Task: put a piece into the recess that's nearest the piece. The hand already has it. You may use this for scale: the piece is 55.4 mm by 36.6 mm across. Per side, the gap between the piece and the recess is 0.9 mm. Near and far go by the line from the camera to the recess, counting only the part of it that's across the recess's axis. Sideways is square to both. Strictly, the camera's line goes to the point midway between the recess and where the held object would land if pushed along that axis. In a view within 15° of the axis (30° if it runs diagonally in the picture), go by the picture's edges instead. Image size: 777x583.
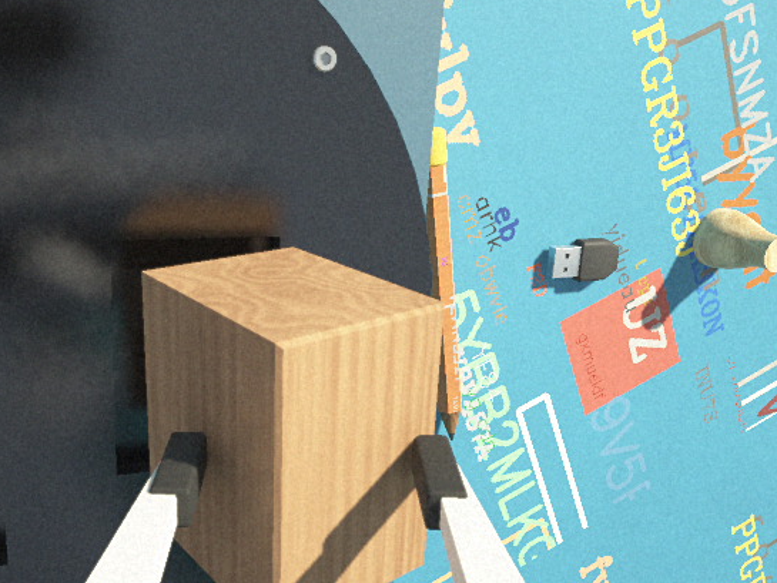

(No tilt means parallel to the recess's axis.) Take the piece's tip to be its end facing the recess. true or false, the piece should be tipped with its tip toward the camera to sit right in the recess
false

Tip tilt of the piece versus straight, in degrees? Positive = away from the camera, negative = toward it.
-8.6°

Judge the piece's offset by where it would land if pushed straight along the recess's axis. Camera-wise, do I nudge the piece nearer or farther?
nearer

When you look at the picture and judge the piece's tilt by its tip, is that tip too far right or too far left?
The tip is too far left.

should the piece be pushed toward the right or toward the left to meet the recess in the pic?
toward the left

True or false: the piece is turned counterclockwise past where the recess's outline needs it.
True

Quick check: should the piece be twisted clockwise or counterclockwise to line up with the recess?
clockwise

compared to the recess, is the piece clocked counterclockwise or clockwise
counterclockwise
